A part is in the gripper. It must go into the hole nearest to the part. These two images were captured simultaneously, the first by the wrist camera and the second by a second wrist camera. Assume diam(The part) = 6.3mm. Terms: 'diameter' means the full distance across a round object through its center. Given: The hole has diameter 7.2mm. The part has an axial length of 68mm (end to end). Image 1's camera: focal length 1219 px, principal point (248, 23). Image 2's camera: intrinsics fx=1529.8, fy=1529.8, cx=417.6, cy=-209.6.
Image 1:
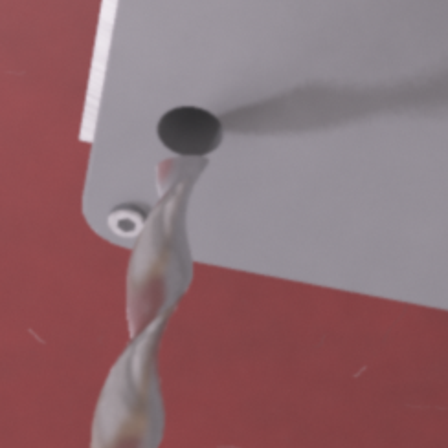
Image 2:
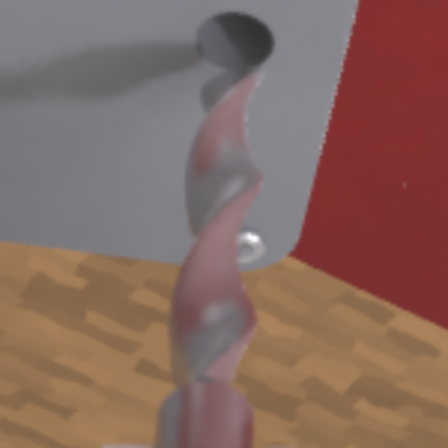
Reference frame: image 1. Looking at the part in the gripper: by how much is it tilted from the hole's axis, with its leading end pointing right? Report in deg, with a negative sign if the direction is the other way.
+2
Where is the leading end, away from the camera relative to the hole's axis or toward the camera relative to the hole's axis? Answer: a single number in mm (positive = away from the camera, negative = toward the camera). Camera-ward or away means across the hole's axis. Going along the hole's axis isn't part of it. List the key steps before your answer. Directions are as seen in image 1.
Image 1: leading end at (182, 164), hole at (190, 131)
Image 2: leading end at (232, 83), hole at (234, 41)
Let g be the gap along the axis, d the offset away from image 1's camera, and s the offset to the right in image 1
s ≈ -0.3 mm
In image 1 it looks 3.5 mm out along the axis: 0.66 g + 0.75 d = 3.5
In image 2 it looks 3.6 mm out along the axis: 0.69 g - 0.72 d + 0.01 s = 3.6
Solving: g = 5.3 mm, d = 0.0 mm
Answer: 0.0
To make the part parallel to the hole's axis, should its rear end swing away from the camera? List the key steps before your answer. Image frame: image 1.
If it were straight, the part would be seen about 43° from end-on
It's seen about 53° from end-on
Its rear end leans 53 - 43 = 10° away from the camera, so its leading end points toward the camera
Answer: no
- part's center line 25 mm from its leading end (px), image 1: (137, 383)
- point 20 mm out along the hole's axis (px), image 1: (168, 269)
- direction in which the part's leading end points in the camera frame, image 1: [0.12, -0.71, 0.69]
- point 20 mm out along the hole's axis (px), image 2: (211, 214)
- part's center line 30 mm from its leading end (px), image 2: (212, 329)
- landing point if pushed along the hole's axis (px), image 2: (237, 41)
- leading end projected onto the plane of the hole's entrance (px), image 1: (187, 131)
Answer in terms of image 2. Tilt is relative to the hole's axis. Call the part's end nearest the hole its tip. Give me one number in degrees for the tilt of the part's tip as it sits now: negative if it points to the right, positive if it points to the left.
+2°
